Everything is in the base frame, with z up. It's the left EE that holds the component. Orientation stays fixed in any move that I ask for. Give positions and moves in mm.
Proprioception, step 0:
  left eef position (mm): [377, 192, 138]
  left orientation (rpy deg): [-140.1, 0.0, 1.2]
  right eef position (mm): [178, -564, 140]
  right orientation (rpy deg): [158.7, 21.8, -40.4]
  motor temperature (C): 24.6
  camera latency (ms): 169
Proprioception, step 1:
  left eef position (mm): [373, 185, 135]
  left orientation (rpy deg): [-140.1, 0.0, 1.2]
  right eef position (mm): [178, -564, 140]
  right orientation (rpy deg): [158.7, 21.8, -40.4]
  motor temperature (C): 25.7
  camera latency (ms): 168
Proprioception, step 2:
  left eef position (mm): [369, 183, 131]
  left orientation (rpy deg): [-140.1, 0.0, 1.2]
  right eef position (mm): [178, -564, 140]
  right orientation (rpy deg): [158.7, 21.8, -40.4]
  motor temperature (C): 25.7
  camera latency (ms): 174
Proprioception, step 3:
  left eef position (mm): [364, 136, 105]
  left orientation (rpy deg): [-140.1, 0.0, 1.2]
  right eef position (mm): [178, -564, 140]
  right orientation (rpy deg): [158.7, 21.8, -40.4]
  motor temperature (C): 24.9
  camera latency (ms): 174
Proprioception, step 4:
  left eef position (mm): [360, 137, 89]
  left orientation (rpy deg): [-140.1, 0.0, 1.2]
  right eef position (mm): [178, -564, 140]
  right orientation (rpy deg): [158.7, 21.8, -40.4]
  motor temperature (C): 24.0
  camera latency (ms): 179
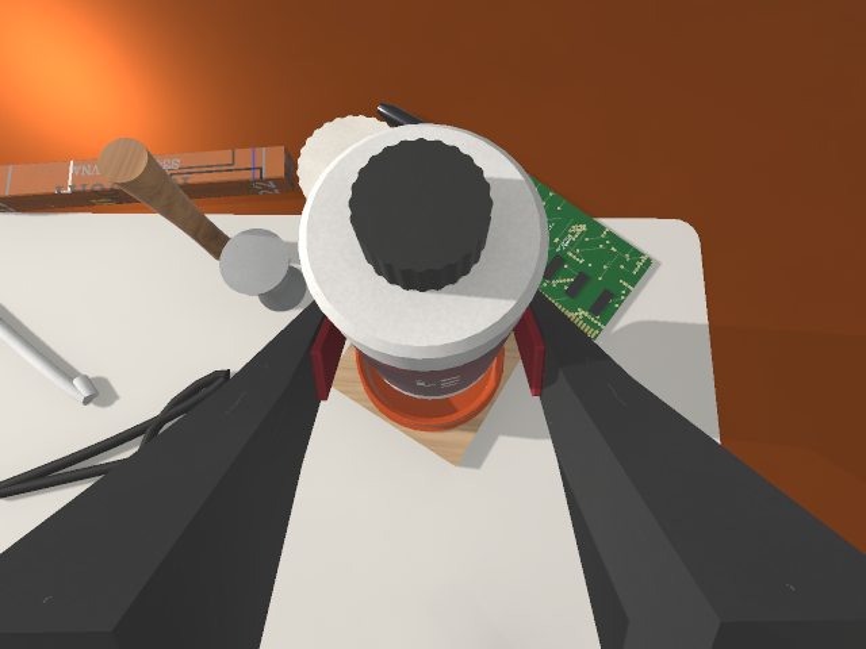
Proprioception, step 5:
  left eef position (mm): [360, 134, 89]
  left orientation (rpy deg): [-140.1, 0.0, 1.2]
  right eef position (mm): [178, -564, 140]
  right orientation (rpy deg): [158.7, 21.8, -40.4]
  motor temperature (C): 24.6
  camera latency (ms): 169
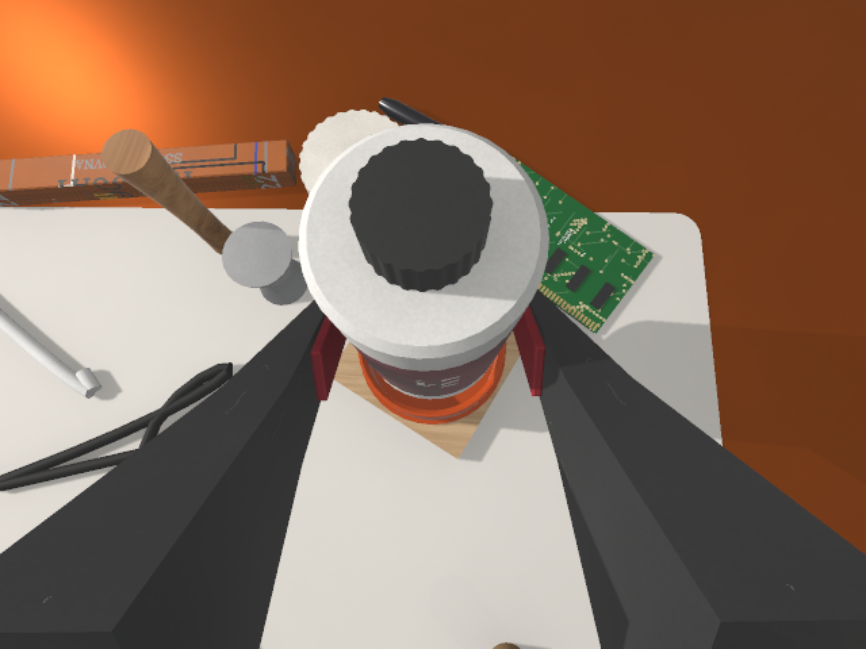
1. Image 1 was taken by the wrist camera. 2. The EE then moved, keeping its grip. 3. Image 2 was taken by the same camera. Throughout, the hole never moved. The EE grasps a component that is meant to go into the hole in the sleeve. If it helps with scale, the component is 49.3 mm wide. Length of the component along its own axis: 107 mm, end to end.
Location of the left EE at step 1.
[373, 185, 135]

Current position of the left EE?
[360, 134, 89]

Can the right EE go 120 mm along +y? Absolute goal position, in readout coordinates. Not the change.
[178, -444, 140]

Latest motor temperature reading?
24.6 C
